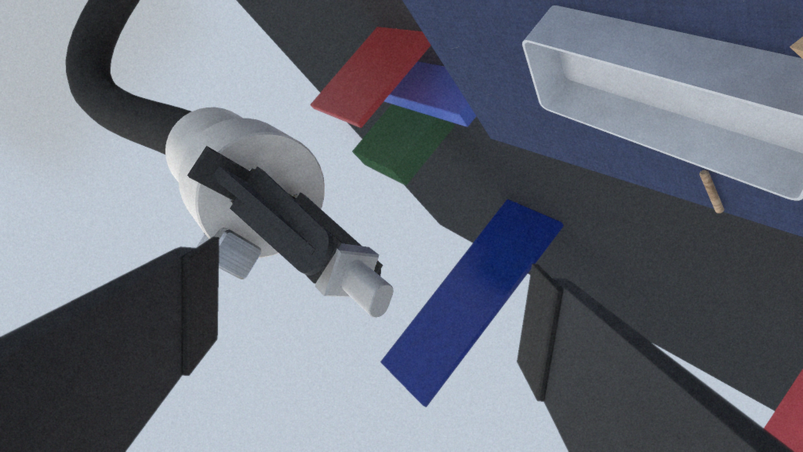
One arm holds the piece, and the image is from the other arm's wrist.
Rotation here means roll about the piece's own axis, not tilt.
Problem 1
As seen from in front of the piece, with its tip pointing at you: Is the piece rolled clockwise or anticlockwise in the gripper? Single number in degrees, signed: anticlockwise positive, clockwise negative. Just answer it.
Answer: 18
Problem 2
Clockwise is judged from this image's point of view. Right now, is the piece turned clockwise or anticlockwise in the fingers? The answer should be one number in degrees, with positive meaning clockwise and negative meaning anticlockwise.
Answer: -18
